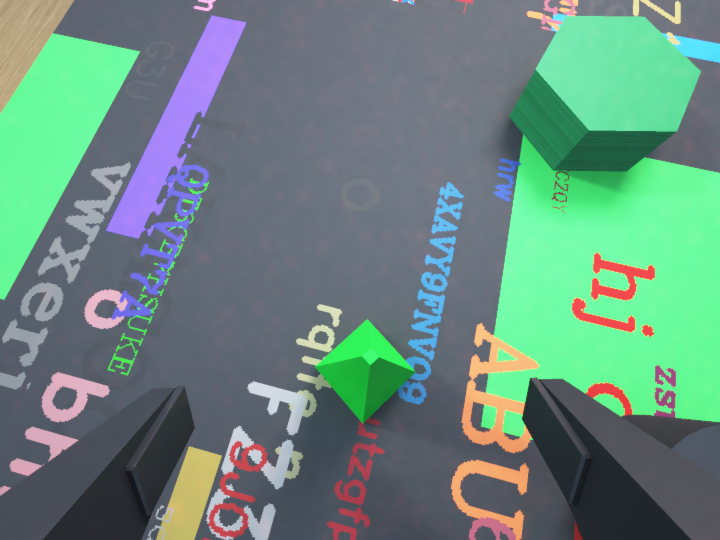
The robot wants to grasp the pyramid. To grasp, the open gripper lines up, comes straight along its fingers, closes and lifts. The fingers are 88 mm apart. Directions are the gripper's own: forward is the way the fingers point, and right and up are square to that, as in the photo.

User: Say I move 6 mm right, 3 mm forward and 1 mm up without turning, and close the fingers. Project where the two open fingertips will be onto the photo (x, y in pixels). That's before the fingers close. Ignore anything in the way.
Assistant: [216, 394] and [542, 386]

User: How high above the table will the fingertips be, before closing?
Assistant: 52 mm

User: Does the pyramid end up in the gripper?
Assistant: No

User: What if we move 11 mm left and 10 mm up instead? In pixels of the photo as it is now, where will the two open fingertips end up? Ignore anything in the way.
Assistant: [140, 375] and [489, 367]

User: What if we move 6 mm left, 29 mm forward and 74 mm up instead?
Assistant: [156, 98] and [498, 93]

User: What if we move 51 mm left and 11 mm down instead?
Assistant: [11, 442] and [334, 434]

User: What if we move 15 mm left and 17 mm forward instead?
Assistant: [165, 366] and [453, 359]

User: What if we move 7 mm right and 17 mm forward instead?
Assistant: [237, 366] and [526, 359]

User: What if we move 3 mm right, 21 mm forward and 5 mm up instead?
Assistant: [224, 344] and [507, 338]

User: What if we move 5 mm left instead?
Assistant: [169, 406] and [504, 398]
